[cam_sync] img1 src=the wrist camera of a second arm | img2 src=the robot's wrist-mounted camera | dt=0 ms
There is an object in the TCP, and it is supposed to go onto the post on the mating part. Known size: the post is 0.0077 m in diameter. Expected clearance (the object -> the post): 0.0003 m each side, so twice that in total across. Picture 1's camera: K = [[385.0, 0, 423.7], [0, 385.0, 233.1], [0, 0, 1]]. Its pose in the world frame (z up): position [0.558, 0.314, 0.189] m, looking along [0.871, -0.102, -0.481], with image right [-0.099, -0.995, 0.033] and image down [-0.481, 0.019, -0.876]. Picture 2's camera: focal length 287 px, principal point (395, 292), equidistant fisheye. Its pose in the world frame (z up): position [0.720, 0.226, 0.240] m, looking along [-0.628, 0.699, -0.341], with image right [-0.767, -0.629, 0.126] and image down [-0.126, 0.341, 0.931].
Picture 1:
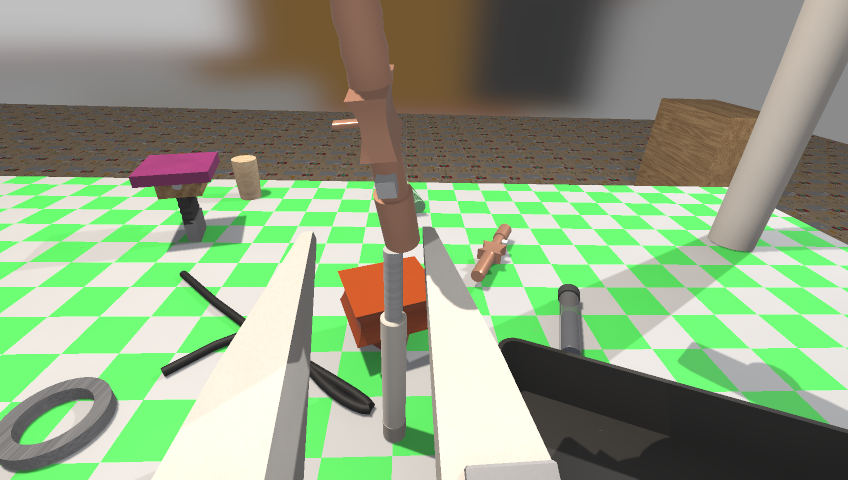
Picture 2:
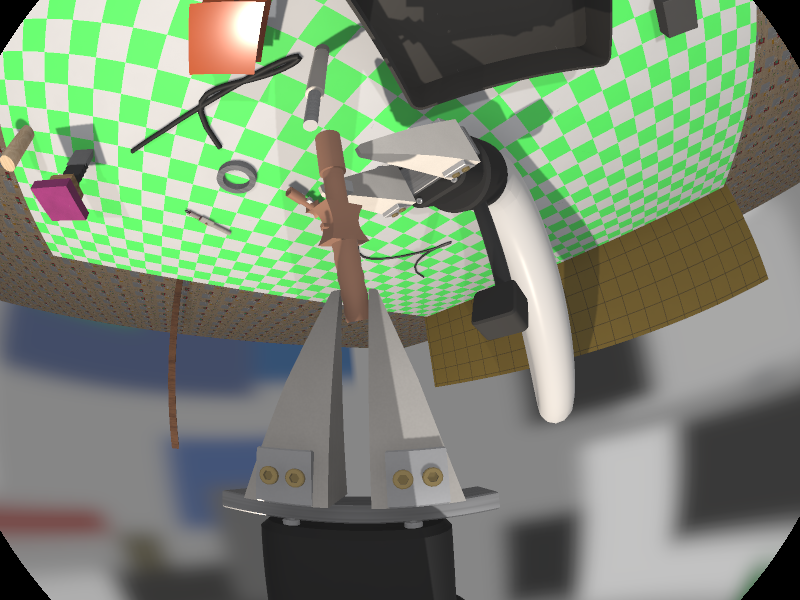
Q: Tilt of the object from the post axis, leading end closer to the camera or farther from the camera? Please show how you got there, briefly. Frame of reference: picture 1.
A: If it were straight, the object would be seen about 60° from end-on
It's seen about 46° from end-on
Its rear end leans 60 - 46 = 14° closer to the camera, so its leading end points farther from the camera
=> farther
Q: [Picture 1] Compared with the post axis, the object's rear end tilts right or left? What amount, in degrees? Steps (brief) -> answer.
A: Leading end at (402, 240)
50 mm back along its center line: (375, 107)
If it were straight, that would be at (403, 92)
The difference has a component of 26.9 px left
At about 3.6 px/mm, that's 26.9 / 3.6 = 7.5 mm
Its rear end leans asin(7.5 / 50) = 9° that way, so its leading end points right
=> 9° left
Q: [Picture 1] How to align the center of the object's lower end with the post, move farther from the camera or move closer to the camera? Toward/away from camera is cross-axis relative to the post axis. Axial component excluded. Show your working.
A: Picture 1: leading end at (402, 240), post at (393, 248)
Picture 2: leading end at (327, 137), post at (310, 125)
Let g be the gap along the axis, d the offset away from picture 1's camera, and s the offset to the right in picture 1
s ≈ 3.4 mm
In picture 1 it looks 2.9 mm out along the axis: 0.86 g + 0.52 d - 0.01 s = 2.9
In picture 2 it looks 9.2 mm across the axis (right is positive): -0.91 d + 0.41 s = 9.2
Solving: g = 8.6 mm, d = -8.6 mm
=> farther
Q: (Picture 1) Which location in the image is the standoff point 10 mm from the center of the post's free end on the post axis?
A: (393, 225)
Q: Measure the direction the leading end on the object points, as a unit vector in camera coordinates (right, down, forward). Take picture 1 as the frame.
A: [0.10, 0.72, 0.69]
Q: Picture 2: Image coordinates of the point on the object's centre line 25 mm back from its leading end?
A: (333, 178)
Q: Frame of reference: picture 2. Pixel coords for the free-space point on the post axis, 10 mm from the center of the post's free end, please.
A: (309, 137)
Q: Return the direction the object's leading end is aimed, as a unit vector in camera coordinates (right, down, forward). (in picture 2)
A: [-0.21, -0.98, 0.06]
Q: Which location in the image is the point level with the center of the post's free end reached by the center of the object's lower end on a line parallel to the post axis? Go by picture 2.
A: (327, 127)
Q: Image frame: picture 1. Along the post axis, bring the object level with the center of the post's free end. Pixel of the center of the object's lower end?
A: (402, 260)
